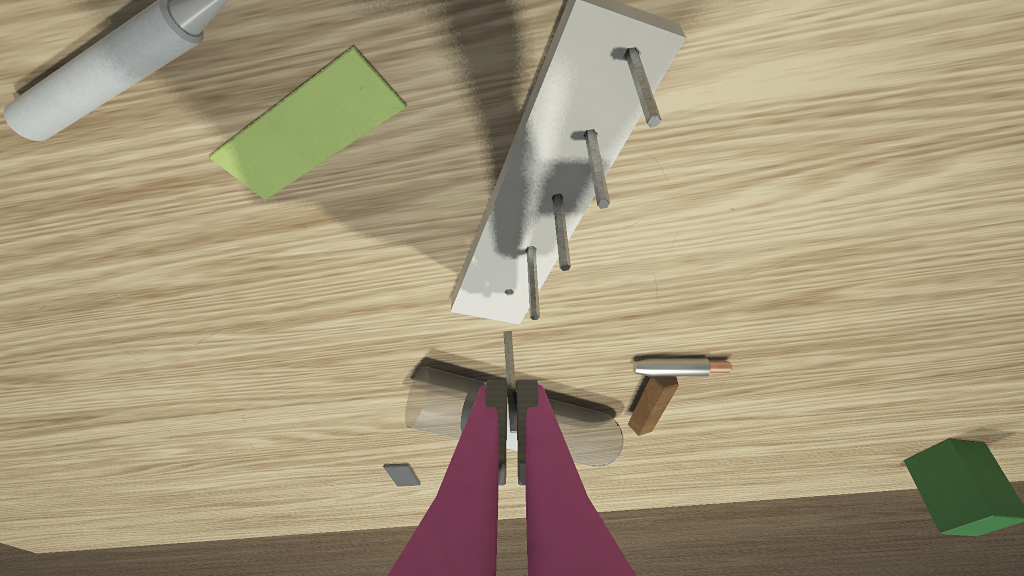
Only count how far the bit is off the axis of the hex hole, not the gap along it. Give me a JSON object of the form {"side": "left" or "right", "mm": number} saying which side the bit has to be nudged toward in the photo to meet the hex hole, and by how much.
{"side": "right", "mm": 0.8}

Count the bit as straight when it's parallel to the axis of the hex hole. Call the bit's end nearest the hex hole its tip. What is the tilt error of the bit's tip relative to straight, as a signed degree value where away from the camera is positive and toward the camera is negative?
-15°

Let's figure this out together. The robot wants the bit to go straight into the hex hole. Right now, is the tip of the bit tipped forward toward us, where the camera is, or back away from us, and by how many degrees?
Forward toward us, 15 degrees.

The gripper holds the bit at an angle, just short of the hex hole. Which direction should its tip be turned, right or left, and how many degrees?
Right, 3 degrees

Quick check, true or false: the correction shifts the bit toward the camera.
False

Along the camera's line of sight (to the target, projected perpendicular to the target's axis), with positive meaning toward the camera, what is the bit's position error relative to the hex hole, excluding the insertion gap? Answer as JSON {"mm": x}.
{"mm": 10.1}
